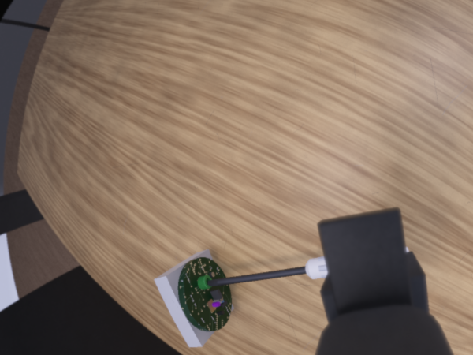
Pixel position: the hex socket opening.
(208, 281)

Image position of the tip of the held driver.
(209, 283)

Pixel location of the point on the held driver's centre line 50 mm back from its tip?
(263, 276)

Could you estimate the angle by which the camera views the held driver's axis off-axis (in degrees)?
52.4 degrees

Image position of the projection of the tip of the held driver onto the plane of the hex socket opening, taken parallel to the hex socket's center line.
(208, 283)

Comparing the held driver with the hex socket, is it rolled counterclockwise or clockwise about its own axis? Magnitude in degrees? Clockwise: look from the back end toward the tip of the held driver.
Can't tell exactly from this view: probably between 26.0 degrees clockwise and 30.0 degrees counterclockwise. I'd look again from closer, or from another side.

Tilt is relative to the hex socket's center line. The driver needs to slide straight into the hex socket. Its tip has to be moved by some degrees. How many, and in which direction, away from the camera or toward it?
2.7 degrees, away from the camera.

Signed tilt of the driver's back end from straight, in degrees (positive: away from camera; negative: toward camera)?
+2.7°

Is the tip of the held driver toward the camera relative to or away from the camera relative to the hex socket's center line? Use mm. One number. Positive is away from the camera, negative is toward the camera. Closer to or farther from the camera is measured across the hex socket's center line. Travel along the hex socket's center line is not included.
0.0
